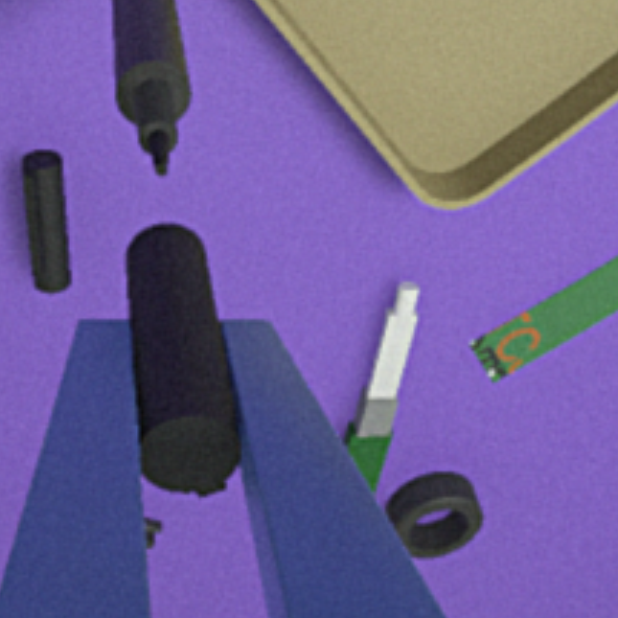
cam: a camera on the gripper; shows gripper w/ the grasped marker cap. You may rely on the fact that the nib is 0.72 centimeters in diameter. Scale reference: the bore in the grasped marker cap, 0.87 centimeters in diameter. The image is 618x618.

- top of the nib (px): (161, 170)
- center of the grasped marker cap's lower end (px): (165, 256)
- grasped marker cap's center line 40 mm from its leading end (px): (188, 445)
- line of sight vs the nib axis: 31°
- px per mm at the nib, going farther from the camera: 5.6
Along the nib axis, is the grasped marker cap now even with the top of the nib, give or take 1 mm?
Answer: no
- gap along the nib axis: 21 mm
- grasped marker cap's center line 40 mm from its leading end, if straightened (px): (185, 463)
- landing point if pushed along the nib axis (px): (158, 179)
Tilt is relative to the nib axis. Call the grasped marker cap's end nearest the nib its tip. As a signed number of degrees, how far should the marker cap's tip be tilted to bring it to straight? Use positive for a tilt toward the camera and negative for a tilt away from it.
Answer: +4°
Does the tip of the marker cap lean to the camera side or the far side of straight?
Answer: It leans to the far side, by 4°.
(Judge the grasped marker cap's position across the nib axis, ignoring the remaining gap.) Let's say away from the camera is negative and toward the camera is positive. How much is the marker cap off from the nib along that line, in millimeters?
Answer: -1 mm
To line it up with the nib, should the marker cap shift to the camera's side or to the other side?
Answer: the camera's side
